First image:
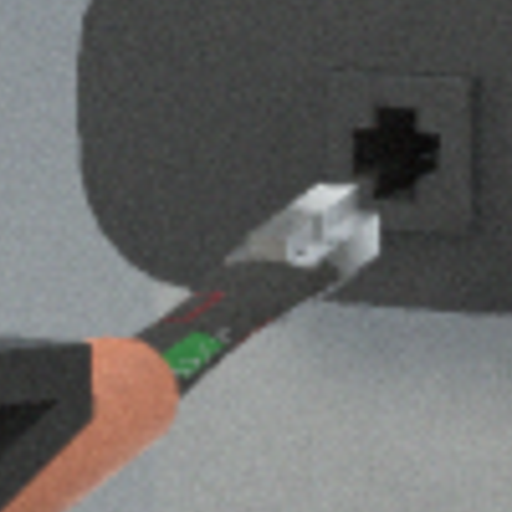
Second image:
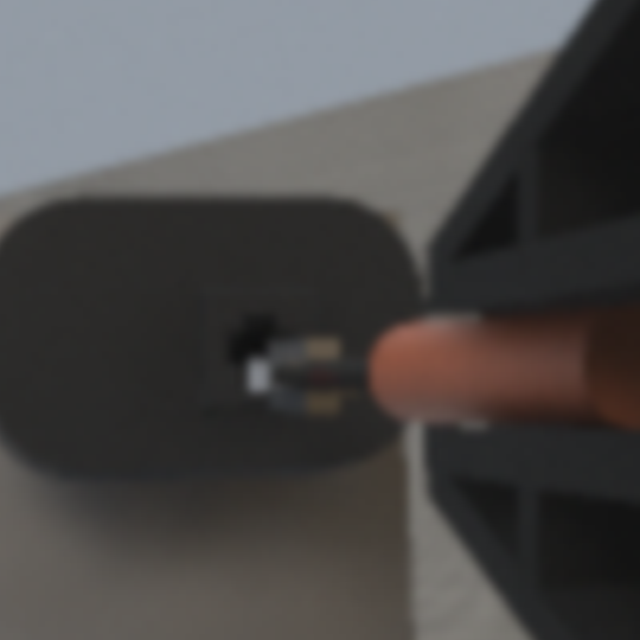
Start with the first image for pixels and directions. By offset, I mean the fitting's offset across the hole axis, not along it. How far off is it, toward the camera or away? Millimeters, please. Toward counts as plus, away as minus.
-1.1 mm
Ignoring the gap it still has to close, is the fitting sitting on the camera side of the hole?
No
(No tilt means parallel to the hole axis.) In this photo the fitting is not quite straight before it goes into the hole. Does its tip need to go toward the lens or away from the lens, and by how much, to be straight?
Toward the lens, 3°
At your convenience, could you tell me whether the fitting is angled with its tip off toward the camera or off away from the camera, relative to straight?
Away
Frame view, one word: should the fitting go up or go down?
up
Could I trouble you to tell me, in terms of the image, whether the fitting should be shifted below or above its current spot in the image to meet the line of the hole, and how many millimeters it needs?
Above, 3.9 mm
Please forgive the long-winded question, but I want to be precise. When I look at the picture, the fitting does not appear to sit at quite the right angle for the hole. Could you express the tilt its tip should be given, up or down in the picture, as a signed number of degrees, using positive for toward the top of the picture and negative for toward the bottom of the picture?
-7°
